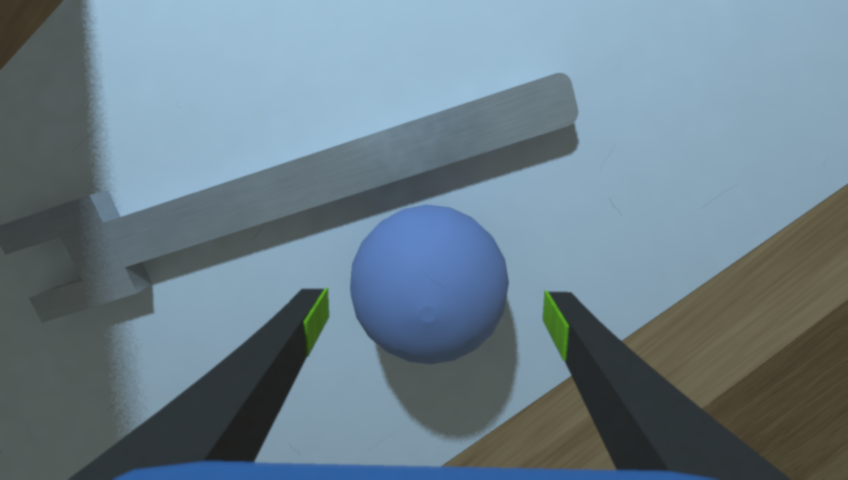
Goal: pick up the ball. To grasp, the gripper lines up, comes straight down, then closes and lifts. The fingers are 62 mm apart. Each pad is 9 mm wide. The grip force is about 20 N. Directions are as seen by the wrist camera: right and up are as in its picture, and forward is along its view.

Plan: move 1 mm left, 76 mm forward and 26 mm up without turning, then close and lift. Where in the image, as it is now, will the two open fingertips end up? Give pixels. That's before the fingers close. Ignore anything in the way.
(359, 221) and (500, 223)

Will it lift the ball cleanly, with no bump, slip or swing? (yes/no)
no
